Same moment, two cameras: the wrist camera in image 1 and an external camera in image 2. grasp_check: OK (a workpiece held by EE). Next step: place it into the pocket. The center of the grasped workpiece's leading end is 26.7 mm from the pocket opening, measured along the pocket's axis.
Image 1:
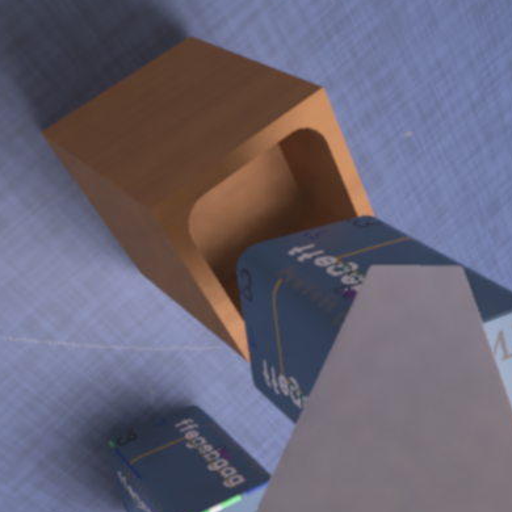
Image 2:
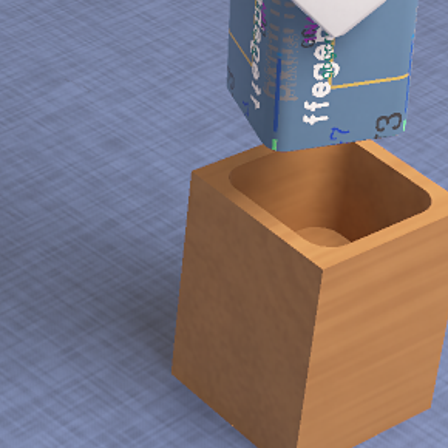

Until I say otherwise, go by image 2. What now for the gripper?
Swing the workpiece's back end 3 degrees right, pivoting on its leading end. Turn it 22 degrees counterclockwise, as seen from its back end. Move the workpiece 6.2 mm right and 7.8 mm farther from the camera. Then guide it straight in.

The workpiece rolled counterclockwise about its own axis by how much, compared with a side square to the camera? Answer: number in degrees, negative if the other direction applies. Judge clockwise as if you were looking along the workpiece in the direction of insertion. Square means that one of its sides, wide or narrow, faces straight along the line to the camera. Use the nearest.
22
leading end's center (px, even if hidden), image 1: [317, 304]
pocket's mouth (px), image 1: [284, 233]
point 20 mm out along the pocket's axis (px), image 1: [333, 263]
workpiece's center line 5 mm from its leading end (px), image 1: [329, 313]
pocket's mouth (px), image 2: [330, 188]
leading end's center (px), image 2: [314, 106]
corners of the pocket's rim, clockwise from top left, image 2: [216, 174], [335, 128], [444, 203], [324, 254]
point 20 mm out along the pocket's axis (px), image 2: [340, 117]
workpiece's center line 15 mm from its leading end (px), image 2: [318, 49]
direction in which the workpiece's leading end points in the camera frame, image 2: [-0.02, 0.83, 0.55]
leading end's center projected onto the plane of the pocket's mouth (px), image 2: [301, 203]
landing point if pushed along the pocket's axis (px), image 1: [252, 261]
